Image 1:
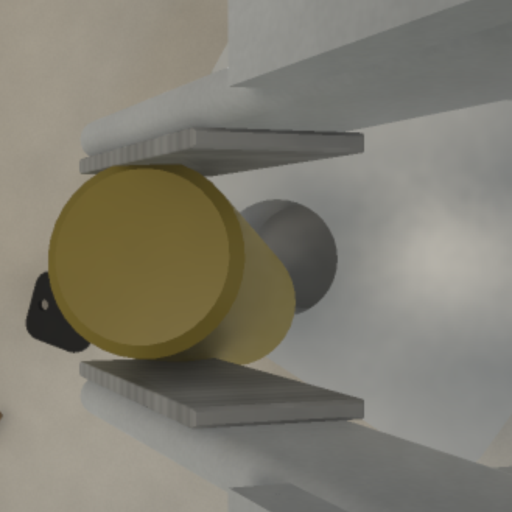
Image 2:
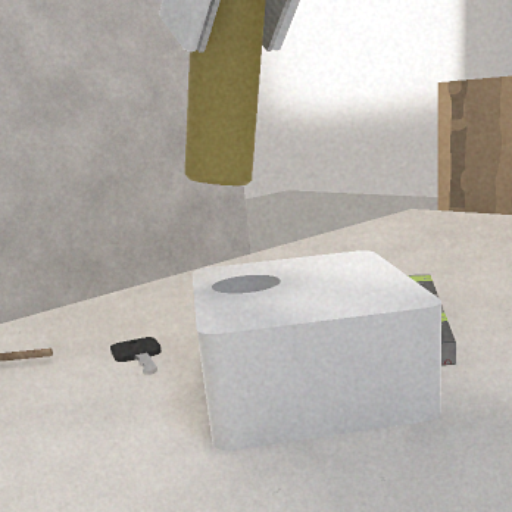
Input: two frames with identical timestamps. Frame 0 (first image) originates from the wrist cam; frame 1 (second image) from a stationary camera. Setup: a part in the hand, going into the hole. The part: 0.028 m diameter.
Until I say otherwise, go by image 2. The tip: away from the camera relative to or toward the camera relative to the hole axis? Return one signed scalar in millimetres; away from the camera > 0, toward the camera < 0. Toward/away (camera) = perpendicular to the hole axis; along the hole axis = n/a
-5.0

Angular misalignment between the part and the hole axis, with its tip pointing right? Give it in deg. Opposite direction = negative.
-10

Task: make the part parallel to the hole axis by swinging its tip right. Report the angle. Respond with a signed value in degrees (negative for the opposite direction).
10
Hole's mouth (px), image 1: (275, 258)
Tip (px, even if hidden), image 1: (229, 301)
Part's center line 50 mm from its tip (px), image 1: (183, 278)
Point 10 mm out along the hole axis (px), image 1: (267, 259)
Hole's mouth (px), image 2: (246, 283)
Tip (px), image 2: (218, 181)
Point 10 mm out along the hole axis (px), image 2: (243, 261)
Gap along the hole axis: 46.2 mm
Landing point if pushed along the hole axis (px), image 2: (230, 288)
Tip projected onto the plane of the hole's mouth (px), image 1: (276, 291)
